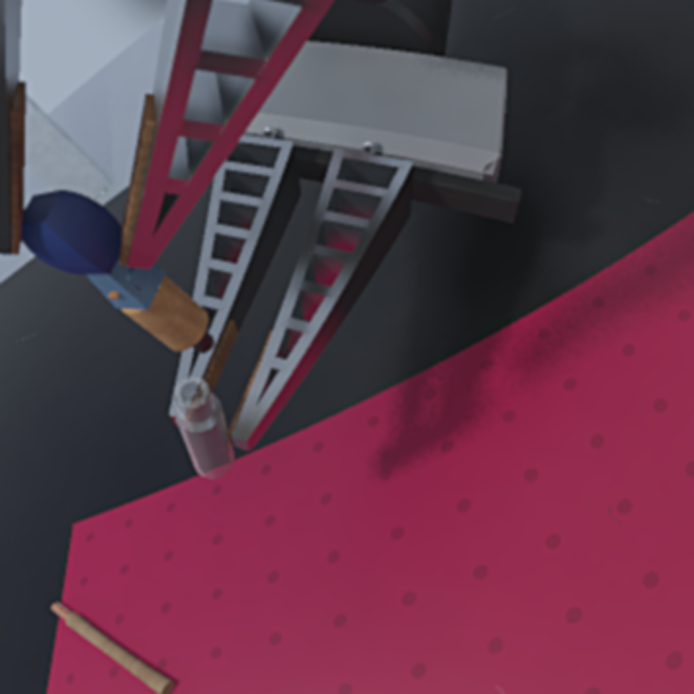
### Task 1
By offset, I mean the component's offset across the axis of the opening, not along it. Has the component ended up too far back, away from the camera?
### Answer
Yes

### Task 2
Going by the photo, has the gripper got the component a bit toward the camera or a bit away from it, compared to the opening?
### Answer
A bit away from the camera, 3.0 mm.

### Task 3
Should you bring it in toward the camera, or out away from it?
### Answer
In toward the camera

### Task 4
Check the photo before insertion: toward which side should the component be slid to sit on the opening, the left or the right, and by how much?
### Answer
The left, 6.1 mm

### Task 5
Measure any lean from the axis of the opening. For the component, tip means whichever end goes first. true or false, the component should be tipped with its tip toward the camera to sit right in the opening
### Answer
false

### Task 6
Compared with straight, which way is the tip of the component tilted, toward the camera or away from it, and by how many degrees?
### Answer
Toward the camera, 8°

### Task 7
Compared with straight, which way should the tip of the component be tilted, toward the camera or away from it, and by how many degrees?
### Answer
Away from the camera, 8°

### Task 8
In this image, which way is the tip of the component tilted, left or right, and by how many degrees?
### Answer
Right, 25 degrees
